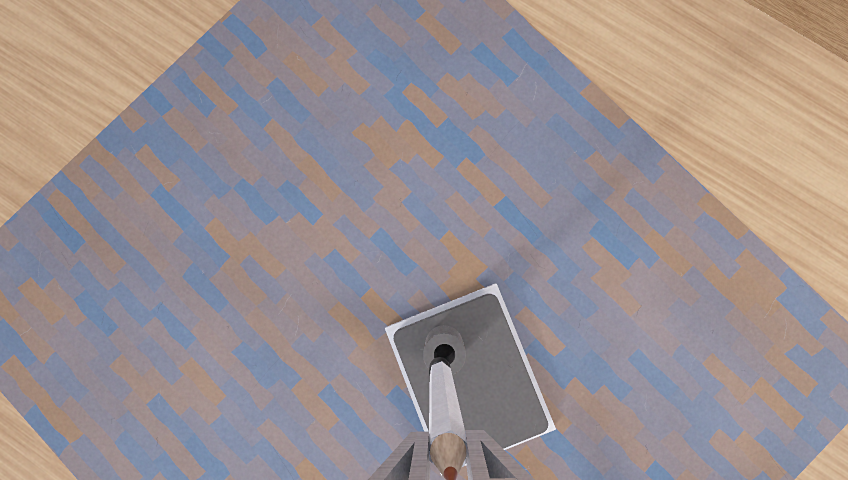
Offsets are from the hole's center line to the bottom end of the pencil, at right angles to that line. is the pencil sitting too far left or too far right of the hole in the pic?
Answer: too far left

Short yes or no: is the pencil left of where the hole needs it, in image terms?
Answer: Yes

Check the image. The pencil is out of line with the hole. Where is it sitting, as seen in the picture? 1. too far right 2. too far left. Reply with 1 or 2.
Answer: 2

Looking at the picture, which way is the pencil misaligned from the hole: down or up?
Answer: Down

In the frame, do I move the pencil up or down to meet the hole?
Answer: up

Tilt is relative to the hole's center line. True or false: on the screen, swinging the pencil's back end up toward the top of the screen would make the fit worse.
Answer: True
